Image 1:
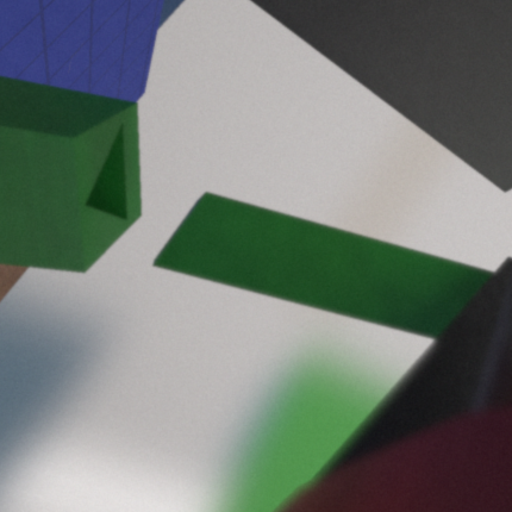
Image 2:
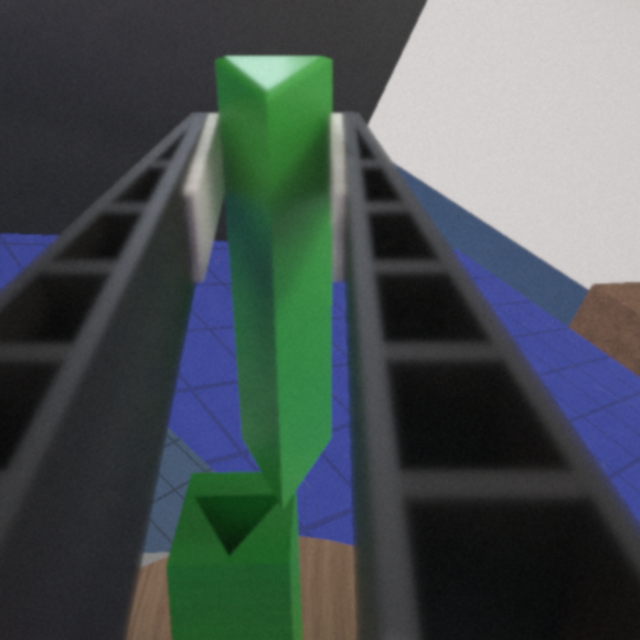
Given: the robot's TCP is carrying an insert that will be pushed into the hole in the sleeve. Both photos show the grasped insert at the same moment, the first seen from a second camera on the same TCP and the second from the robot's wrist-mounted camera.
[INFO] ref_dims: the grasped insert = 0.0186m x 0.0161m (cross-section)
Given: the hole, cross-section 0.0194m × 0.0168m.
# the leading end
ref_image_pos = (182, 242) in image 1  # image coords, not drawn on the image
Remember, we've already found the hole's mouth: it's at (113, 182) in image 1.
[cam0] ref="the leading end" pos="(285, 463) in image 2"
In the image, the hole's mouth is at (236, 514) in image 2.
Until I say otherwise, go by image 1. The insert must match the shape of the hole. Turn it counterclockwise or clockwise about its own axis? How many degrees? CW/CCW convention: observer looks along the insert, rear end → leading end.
0°
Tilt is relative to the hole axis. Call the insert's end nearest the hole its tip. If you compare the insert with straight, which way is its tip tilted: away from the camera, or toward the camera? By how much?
Away from the camera, 13 degrees
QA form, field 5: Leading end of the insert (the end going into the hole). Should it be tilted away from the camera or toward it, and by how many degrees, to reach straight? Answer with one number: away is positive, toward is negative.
-13°
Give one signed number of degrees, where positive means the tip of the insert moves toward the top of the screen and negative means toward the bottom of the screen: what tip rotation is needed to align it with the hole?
-8
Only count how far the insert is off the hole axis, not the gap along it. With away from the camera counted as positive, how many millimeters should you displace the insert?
-4.9 mm
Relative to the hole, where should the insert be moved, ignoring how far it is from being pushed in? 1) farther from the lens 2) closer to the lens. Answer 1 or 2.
2
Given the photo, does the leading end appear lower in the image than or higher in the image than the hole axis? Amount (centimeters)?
0.92 cm lower
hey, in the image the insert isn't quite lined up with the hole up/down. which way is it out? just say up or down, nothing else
down
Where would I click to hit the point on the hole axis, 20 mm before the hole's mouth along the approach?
(239, 202)
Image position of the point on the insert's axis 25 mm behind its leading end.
(313, 277)
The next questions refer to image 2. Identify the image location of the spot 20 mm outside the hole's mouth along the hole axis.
(231, 424)
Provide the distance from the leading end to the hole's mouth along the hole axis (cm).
1.06
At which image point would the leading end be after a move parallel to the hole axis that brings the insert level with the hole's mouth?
(287, 510)
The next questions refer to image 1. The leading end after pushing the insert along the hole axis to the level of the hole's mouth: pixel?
(117, 234)
